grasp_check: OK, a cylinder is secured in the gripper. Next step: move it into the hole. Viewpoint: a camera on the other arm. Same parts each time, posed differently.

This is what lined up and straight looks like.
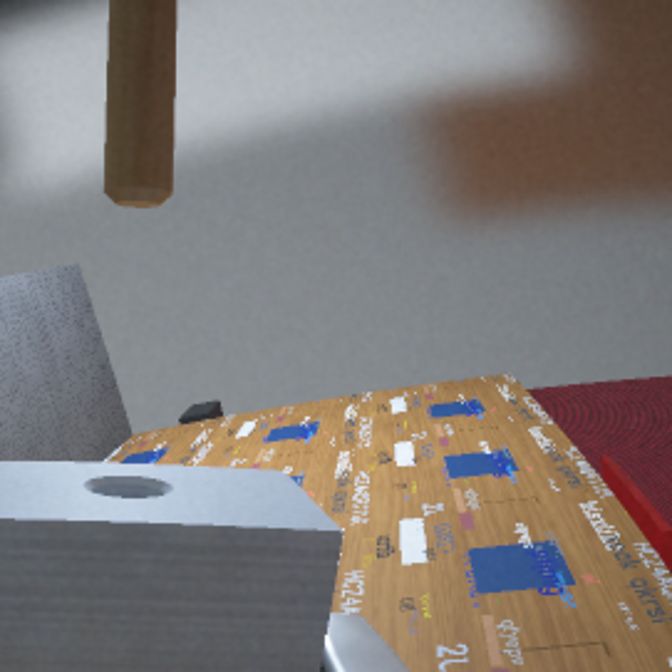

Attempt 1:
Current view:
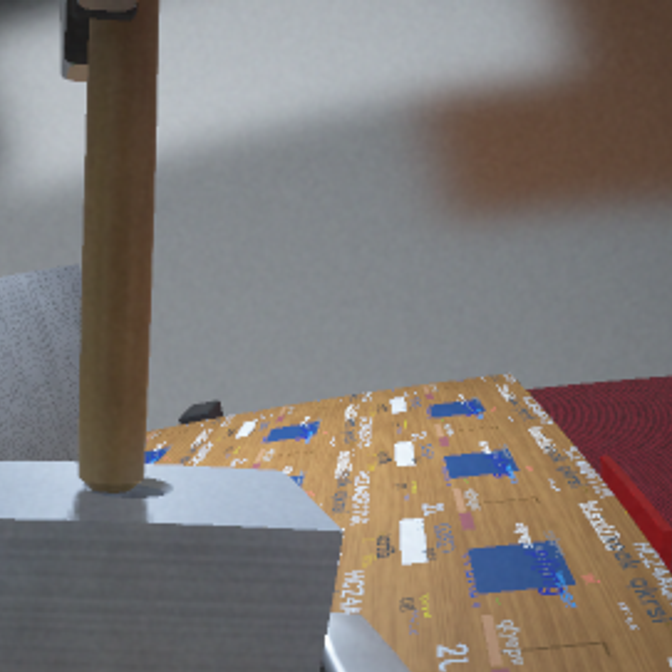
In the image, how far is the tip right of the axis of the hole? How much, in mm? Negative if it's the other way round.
-1.7
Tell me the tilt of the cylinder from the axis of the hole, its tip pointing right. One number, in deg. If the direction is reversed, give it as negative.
0
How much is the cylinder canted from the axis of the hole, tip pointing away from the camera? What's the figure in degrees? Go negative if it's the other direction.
0
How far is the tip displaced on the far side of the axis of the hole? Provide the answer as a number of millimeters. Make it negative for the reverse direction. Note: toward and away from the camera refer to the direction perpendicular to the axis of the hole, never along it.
-1.3

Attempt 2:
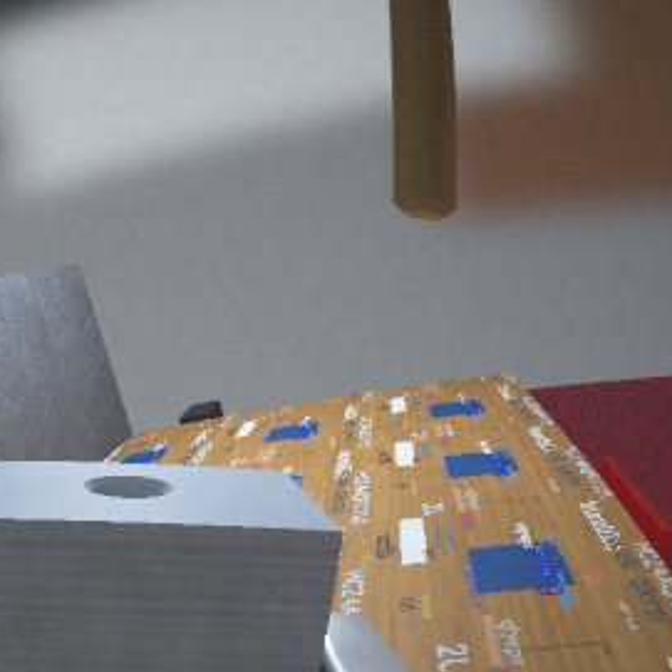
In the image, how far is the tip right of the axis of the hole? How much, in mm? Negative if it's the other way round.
+26.6
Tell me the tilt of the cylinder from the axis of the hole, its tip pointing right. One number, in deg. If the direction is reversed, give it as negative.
0
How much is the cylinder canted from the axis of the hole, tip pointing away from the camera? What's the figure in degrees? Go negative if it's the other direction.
-2

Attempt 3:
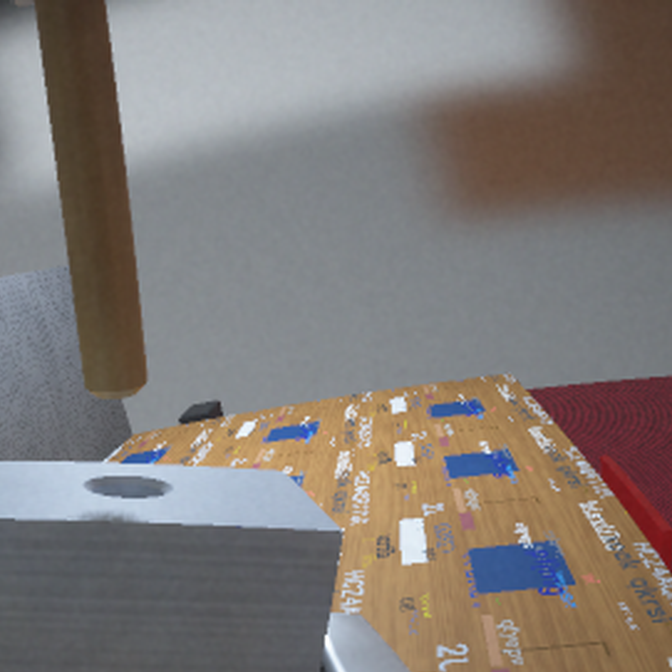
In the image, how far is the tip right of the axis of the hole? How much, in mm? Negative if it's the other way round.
-1.4
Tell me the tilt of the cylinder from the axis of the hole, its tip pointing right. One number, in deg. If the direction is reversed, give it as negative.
+8
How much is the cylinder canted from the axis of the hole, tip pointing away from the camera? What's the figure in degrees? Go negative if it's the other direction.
+10
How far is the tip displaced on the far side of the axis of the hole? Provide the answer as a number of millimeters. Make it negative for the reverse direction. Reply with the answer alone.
+3.8

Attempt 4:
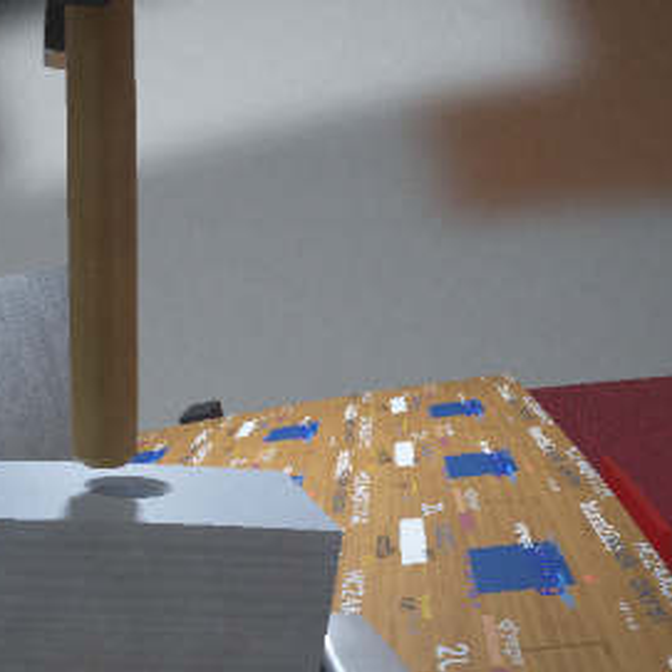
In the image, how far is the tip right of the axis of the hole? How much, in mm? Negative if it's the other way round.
-2.3
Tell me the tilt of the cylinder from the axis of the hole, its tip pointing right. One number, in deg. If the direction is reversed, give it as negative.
+2
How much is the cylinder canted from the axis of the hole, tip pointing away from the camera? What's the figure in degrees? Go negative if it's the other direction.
0
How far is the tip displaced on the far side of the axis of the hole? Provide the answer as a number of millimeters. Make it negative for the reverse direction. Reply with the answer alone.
-0.3

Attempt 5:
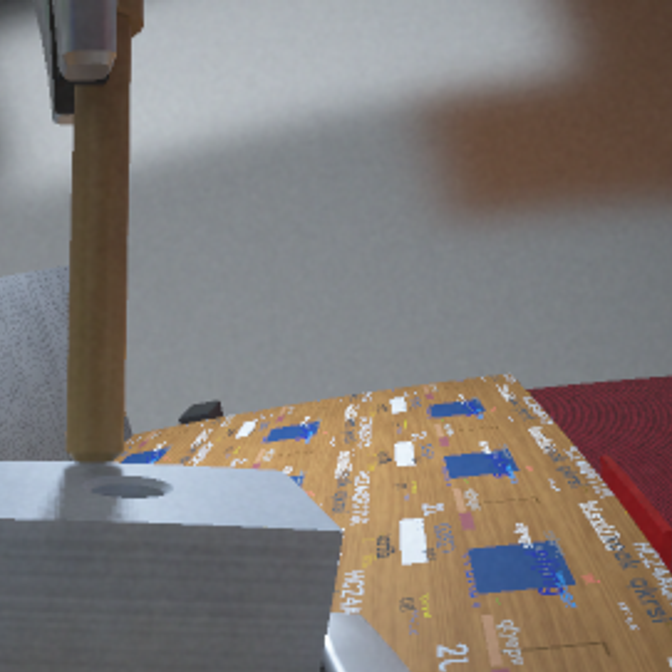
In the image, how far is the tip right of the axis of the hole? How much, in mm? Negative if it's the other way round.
-3.5
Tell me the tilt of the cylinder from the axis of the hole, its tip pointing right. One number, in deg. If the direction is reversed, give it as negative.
0
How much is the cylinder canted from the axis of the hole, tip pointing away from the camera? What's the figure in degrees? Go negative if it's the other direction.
-8
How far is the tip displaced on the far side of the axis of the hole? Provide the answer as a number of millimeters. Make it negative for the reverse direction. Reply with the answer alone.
+8.9
